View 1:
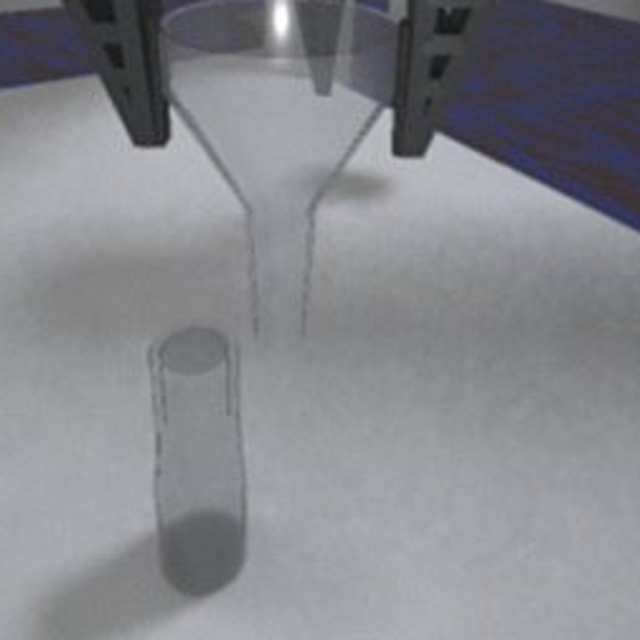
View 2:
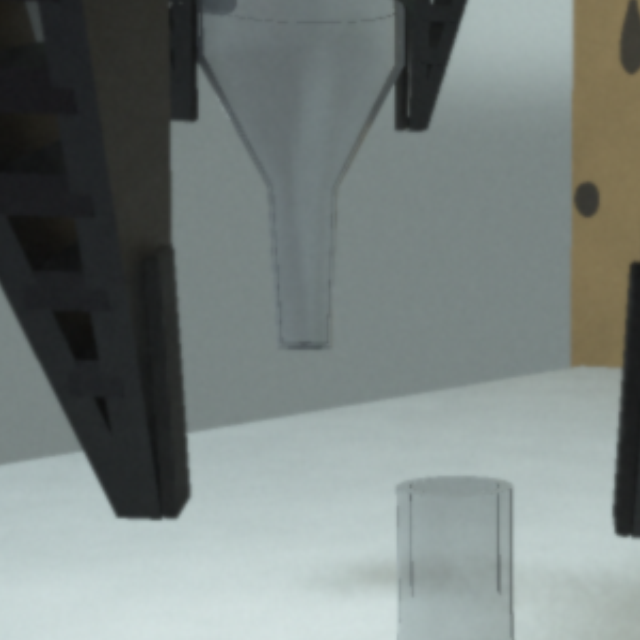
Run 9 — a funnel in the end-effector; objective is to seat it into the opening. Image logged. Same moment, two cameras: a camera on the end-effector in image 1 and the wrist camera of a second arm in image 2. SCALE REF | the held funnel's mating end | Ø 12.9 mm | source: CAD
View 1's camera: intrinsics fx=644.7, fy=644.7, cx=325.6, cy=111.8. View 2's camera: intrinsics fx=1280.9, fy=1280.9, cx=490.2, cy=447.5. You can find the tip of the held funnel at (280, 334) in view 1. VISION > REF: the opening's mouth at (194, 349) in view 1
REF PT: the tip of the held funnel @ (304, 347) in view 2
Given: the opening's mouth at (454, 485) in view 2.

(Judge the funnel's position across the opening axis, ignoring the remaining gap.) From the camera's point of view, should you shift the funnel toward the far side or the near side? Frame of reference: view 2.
The near side

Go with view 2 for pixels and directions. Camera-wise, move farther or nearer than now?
Nearer

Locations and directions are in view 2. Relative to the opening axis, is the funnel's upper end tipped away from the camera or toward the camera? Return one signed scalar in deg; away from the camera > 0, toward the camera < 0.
0

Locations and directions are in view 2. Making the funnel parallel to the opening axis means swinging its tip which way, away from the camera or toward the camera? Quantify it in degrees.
0°
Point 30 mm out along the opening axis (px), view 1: (188, 242)
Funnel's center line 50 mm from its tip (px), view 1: (280, 92)
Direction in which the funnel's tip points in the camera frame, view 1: [-0.03, 0.92, 0.38]
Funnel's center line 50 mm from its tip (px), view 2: (301, 72)
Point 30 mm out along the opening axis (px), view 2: (453, 320)
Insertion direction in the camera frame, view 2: [0.00, 0.99, 0.15]
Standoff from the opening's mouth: 24.3 mm
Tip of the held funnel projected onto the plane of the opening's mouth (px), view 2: (308, 475)
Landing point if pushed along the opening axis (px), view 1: (279, 427)

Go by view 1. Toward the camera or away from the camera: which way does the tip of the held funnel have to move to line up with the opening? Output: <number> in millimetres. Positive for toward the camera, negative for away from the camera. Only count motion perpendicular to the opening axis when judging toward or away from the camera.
-24.5

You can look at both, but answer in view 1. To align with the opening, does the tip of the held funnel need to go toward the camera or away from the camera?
Away

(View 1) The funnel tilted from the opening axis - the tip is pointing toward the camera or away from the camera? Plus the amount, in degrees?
0°
